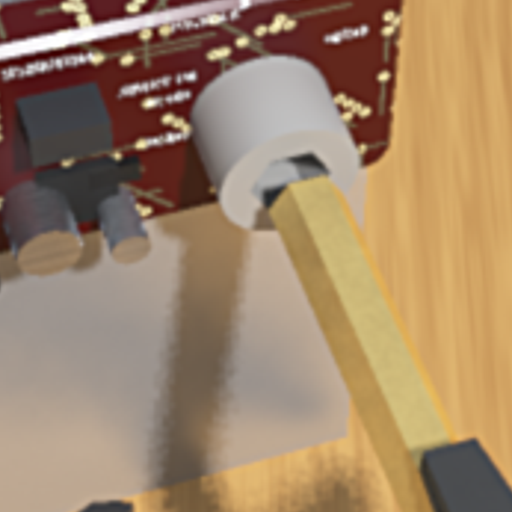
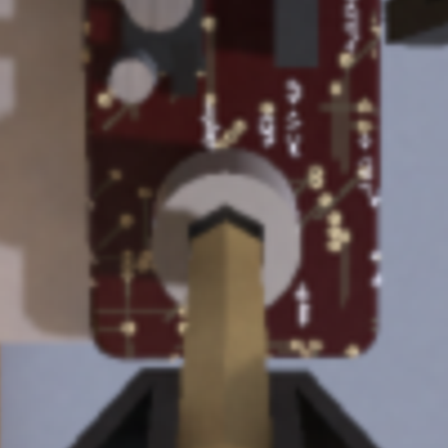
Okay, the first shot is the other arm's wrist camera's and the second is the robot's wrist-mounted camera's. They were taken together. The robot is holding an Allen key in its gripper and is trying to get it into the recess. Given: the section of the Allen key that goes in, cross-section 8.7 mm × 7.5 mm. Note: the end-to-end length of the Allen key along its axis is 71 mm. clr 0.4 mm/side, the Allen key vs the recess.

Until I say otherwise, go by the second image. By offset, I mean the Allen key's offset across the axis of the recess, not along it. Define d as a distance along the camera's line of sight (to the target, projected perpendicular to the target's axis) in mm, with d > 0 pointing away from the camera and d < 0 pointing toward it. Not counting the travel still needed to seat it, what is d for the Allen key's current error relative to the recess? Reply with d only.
0.7

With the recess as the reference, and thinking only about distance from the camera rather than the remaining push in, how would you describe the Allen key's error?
Further from the camera than the target

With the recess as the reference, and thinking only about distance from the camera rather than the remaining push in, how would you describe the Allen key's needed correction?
Closer to the camera
